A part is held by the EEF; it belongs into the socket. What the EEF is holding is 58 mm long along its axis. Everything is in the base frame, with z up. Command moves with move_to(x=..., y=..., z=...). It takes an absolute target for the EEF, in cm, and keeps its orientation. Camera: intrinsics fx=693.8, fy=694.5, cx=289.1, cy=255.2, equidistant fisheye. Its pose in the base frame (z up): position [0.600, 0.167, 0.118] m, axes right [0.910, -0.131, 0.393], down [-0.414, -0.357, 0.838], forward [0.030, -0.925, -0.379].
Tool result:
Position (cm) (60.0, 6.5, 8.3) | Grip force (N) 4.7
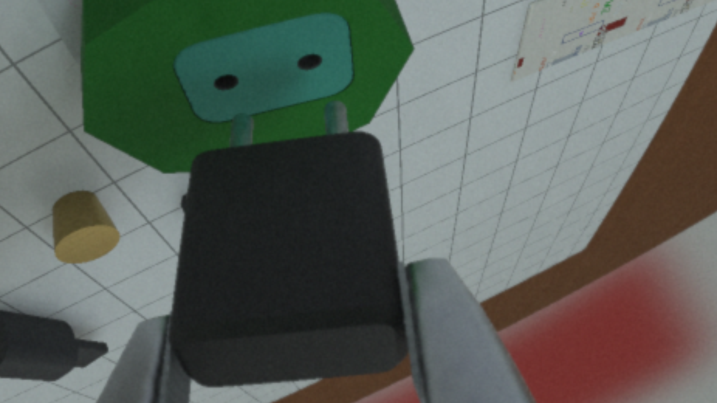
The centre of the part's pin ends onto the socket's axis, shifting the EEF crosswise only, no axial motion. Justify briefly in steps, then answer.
Now at (60.0, 6.5, 8.3)
Move by (-0.2, -0.5, 0.0)
x: 60.0 - 0.2 = 59.8
y: 6.5 - 0.5 = 6.0
z: 8.3 + 0.0 = 8.3
Answer: move_to(x=59.8, y=6.0, z=8.3)
